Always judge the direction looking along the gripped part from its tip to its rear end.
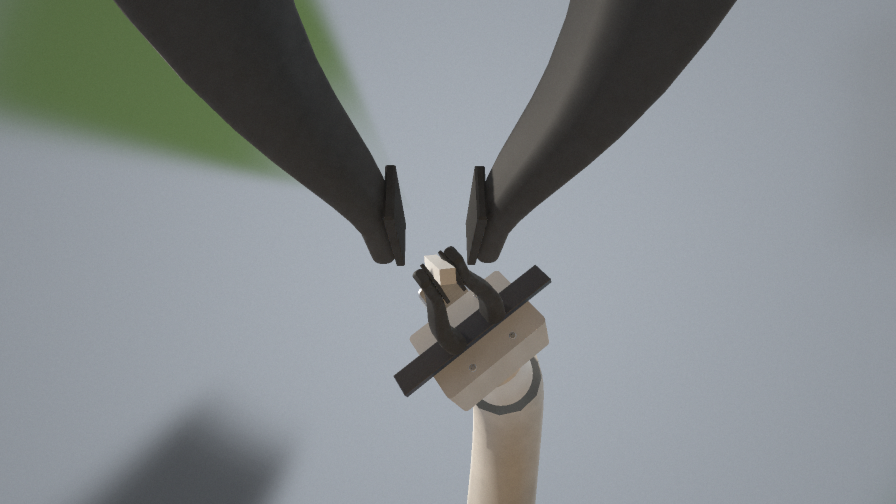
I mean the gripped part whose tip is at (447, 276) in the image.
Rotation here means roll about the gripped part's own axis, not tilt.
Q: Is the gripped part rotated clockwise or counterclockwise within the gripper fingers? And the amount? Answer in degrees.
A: Clockwise, 31°

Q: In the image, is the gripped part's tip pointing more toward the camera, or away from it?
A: Toward
